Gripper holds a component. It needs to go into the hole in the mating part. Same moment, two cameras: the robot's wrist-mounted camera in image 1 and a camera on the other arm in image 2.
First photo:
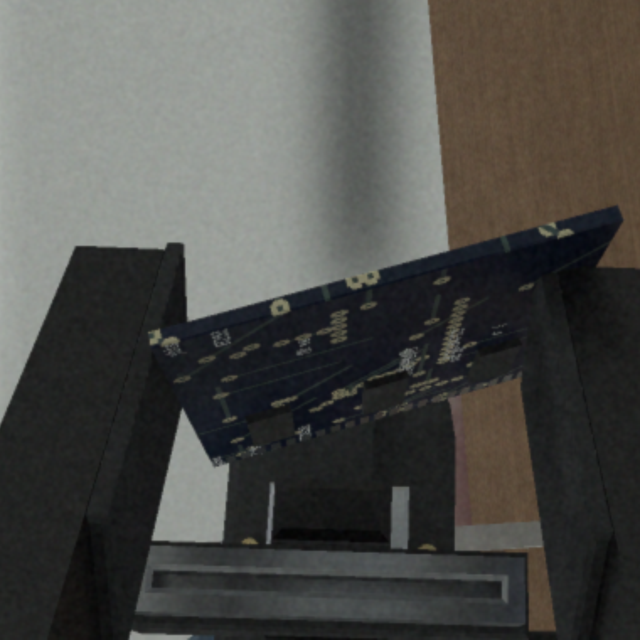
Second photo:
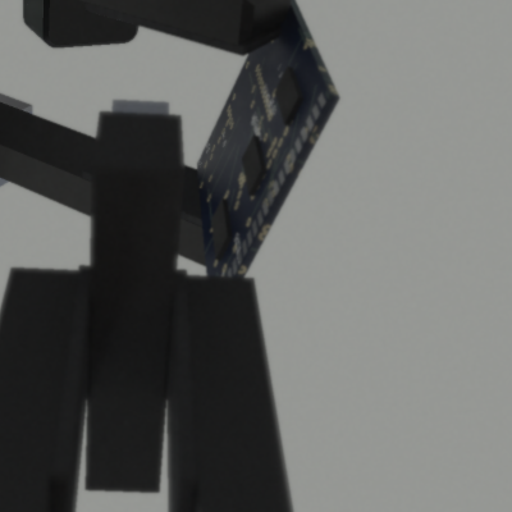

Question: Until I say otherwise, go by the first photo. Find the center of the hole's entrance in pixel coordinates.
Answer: (327, 583)
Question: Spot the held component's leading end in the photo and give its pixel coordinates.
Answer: (375, 414)
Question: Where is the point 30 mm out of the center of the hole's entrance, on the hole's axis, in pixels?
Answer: (323, 556)
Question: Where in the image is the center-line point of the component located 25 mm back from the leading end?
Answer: (381, 365)
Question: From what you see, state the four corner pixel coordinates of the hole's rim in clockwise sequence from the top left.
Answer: (152, 569), (502, 580), (502, 598), (150, 587)
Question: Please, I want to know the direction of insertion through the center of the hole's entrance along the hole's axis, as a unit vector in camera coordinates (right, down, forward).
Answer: [-0.04, 0.43, 0.90]
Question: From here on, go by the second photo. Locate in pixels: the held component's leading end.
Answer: (271, 218)
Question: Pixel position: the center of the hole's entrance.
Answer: (133, 250)
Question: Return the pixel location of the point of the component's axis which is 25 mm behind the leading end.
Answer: (255, 146)
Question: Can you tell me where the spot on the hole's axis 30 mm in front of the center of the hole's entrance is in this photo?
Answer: (137, 162)
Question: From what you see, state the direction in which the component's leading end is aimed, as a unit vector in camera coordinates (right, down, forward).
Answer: [0.01, 0.48, -0.88]
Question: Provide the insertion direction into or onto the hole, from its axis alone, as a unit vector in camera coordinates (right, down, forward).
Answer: [0.00, 0.47, -0.88]
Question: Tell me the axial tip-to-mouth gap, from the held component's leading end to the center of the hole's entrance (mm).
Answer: 2.8
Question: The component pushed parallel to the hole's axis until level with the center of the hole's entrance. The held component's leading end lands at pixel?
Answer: (273, 227)
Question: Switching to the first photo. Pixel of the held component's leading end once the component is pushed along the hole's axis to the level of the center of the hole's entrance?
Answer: (374, 418)
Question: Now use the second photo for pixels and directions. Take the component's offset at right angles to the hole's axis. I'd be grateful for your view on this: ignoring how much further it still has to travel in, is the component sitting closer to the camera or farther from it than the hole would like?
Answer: closer
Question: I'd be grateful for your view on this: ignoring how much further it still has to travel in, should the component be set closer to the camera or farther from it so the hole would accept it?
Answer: farther
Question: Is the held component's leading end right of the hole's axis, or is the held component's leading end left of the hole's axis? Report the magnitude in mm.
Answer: 21.8 mm right
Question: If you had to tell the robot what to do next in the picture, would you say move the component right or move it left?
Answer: I'd say move it left.
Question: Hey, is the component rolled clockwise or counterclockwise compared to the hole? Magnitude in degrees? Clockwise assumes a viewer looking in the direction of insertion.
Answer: 18° counterclockwise
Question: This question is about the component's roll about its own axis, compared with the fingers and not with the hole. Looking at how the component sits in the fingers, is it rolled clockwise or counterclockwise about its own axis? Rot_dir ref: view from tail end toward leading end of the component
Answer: counterclockwise
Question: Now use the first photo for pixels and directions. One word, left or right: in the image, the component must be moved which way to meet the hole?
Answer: left
